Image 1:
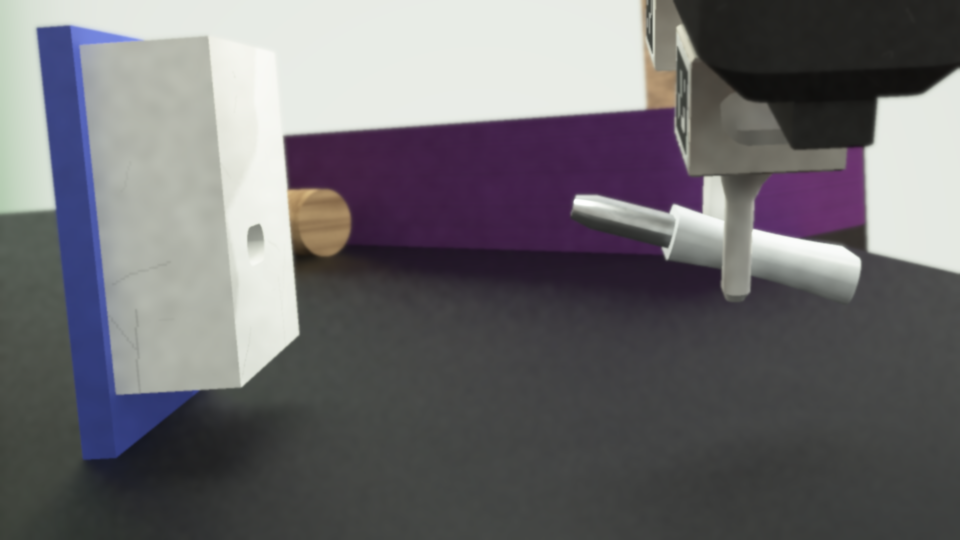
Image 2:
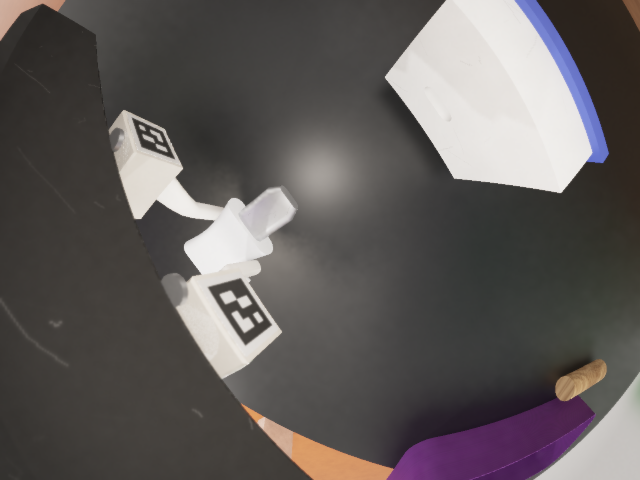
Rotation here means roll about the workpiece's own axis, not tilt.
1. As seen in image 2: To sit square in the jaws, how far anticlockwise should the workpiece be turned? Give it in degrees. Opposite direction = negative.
-17
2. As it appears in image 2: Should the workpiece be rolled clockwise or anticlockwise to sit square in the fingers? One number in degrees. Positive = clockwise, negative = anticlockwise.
17
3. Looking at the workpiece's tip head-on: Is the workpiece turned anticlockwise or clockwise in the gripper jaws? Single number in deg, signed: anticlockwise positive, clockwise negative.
17
